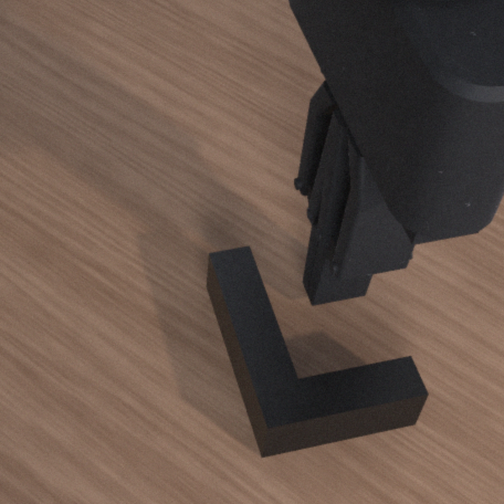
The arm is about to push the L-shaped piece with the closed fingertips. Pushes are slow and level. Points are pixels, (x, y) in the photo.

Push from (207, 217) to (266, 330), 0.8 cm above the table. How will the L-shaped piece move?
It slides along with almost no turn.
